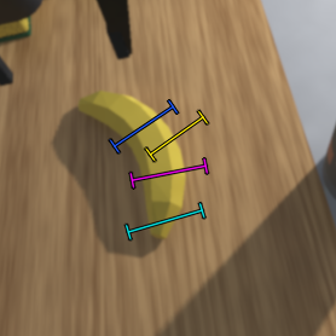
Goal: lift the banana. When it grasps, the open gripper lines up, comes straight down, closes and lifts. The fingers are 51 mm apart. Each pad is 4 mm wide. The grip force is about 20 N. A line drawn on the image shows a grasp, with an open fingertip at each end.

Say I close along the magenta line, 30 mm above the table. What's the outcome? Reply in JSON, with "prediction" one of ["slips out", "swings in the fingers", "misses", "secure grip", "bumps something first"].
{"prediction": "misses"}
